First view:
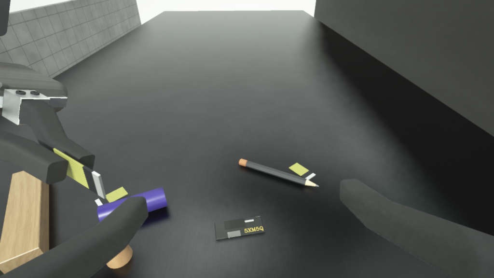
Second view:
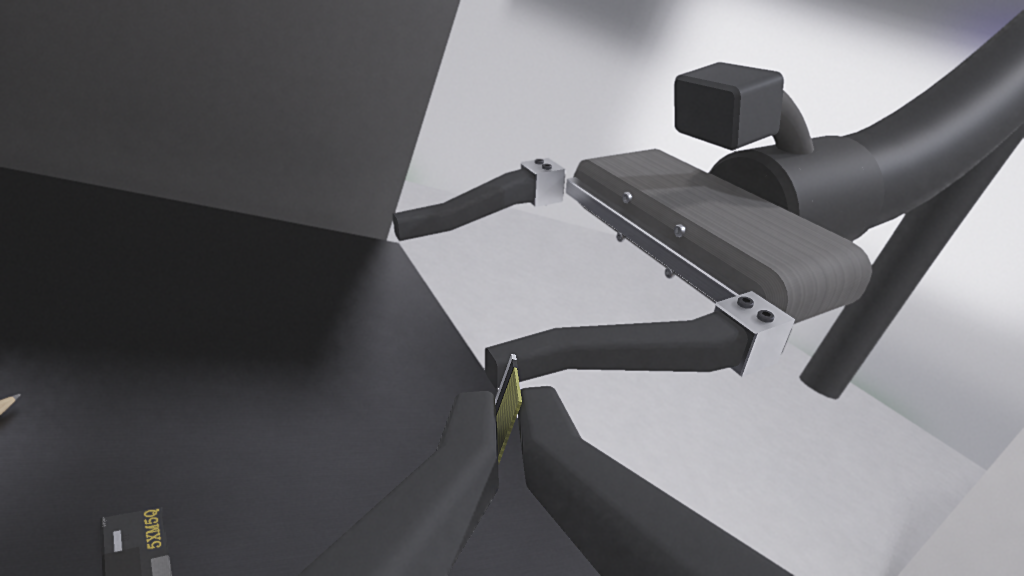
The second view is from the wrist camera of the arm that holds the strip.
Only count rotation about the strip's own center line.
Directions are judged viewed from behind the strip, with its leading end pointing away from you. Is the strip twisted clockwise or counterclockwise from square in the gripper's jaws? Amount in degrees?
23° clockwise
